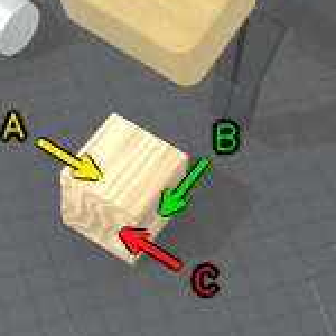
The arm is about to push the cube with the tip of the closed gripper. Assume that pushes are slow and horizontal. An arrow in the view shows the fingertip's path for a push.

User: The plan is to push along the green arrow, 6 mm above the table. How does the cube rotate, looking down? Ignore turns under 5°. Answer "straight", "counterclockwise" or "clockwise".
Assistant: clockwise
